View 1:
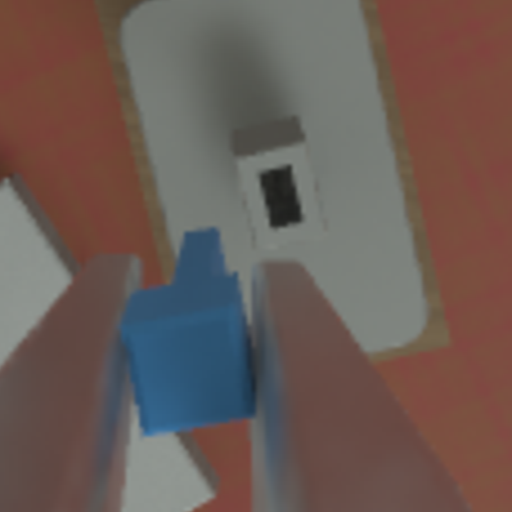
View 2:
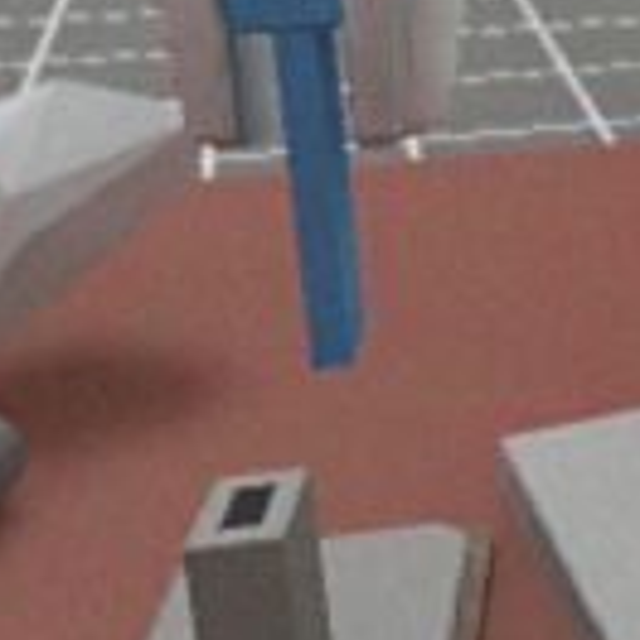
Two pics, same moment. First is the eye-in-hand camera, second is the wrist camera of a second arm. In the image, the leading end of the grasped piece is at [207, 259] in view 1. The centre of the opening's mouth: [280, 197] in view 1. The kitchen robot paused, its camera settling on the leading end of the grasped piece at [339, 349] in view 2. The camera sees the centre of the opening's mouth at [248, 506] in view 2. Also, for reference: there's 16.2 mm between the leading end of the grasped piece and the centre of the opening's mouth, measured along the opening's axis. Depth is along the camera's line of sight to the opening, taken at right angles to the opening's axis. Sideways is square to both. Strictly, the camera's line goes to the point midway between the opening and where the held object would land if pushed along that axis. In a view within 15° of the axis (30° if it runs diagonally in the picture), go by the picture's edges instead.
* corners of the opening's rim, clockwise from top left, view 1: [257, 172], [290, 164], [304, 222], [271, 229]
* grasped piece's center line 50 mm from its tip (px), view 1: [191, 353]
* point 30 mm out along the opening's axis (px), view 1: [290, 242]
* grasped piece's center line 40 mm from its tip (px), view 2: [302, 17]
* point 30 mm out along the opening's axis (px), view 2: [214, 258]
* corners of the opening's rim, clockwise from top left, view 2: [235, 488], [278, 482], [261, 525], [216, 531]
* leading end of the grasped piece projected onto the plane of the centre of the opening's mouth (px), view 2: [355, 479]
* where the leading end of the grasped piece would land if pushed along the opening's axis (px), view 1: [207, 233]
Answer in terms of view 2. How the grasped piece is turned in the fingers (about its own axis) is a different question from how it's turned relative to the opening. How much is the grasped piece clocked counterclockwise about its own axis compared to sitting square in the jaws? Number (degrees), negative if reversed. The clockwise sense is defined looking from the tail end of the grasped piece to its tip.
14
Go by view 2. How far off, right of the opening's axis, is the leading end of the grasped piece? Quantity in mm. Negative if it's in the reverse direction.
11.8
